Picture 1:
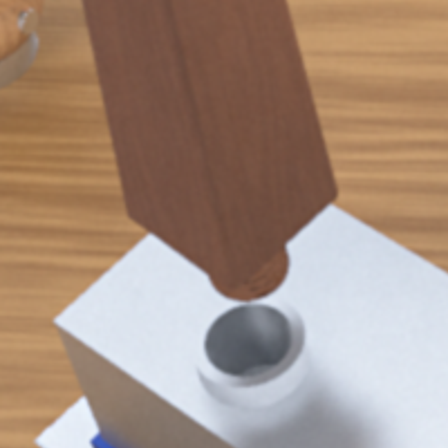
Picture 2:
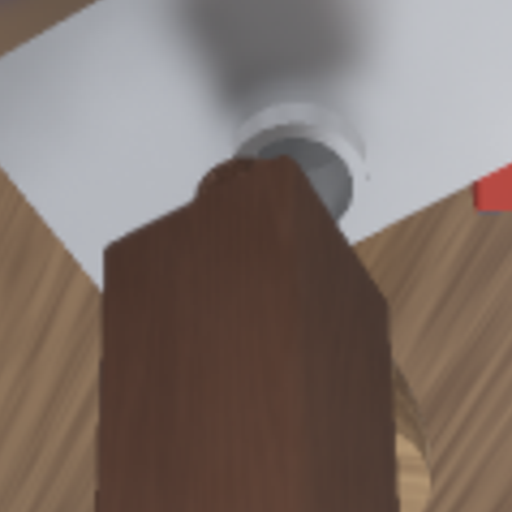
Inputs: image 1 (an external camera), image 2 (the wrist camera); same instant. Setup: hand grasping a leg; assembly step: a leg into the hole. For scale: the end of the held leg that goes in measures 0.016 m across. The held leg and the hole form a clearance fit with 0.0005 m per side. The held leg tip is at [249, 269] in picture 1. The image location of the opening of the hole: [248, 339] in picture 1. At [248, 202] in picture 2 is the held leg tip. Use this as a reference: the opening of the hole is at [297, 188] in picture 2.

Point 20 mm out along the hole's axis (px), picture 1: [231, 276]
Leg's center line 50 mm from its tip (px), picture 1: [208, 99]
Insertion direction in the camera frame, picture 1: [0.05, 0.67, 0.74]
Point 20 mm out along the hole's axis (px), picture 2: [294, 257]
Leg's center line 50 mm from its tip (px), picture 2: [250, 417]
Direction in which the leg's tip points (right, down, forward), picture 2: [-0.09, -0.50, 0.86]
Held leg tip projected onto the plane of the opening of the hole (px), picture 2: [251, 164]
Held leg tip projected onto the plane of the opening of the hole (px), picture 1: [258, 306]
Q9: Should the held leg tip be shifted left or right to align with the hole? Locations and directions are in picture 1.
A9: Left
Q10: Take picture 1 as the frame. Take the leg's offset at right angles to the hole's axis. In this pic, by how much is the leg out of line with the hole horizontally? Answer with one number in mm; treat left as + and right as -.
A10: -3.6 mm
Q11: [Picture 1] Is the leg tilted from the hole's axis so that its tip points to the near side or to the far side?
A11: Far side
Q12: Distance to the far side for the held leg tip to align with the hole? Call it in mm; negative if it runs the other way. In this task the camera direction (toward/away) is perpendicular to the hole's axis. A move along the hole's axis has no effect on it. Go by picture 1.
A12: -7.0
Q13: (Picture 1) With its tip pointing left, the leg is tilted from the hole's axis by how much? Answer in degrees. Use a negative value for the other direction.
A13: +1
